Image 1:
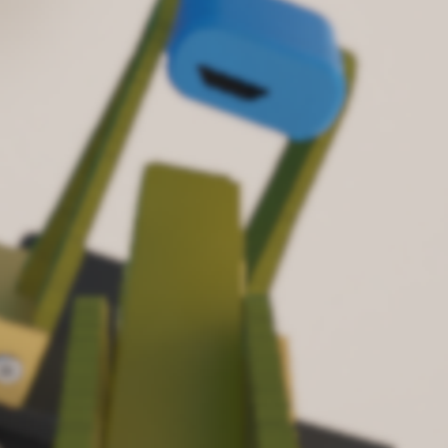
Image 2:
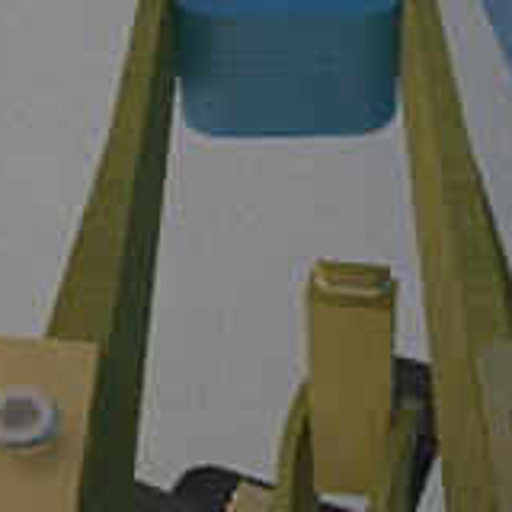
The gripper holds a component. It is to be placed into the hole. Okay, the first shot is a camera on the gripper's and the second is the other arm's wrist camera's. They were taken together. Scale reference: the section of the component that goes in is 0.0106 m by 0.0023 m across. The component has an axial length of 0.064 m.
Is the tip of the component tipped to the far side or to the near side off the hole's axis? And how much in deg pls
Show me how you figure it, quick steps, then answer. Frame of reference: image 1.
Tip at (189, 174)
50 mm back along its center line: (174, 406)
If it were straight, that would be at (174, 442)
The difference has a component of 34.0 px to the near side
At about 7.53 px/mm, that's 34.0 / 7.53 = 4.5 mm
Its back end leans asin(4.5 / 50) = 5° that way, so its tip points to the far side
Answer: far side, 5 degrees
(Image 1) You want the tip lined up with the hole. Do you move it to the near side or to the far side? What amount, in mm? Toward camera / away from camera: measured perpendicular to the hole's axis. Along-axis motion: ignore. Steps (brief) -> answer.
Image 1: tip at (189, 174), hole at (230, 85)
Image 2: tip at (351, 268), hole at (314, 115)
Let g be the gap along the axis, d the offset away from image 1's camera, and s the offset to the right in image 1
s ≈ -5.3 mm
In image 1 it looks 11.4 mm out along the axis: 0.47 g + 0.88 d + 0.03 s = 11.4
In image 2 it looks 21.8 mm out along the axis: 0.78 g + 0.59 d - 0.2 s = 21.8
Solving: g = 27.9 mm, d = -1.8 mm
Answer: far side, 1.8 mm
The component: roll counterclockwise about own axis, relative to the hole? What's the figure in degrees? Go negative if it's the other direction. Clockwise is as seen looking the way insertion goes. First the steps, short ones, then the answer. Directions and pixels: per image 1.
Across its tip, its midline runs from (152, 166) to (227, 181)
Matched to the hole, that would run from (154, 160) to (225, 187)
So it's rolled about 11° counterclockwise
Answer: 11
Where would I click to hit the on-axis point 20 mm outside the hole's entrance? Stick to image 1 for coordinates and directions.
(230, 155)
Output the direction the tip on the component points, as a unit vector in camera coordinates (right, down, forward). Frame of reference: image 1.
[0.04, -0.36, 0.93]
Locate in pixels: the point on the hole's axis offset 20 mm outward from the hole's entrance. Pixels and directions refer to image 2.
(312, 228)
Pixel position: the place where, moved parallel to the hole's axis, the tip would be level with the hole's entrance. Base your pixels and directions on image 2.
(358, 116)
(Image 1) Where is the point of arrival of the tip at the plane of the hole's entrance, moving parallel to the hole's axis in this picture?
(195, 74)
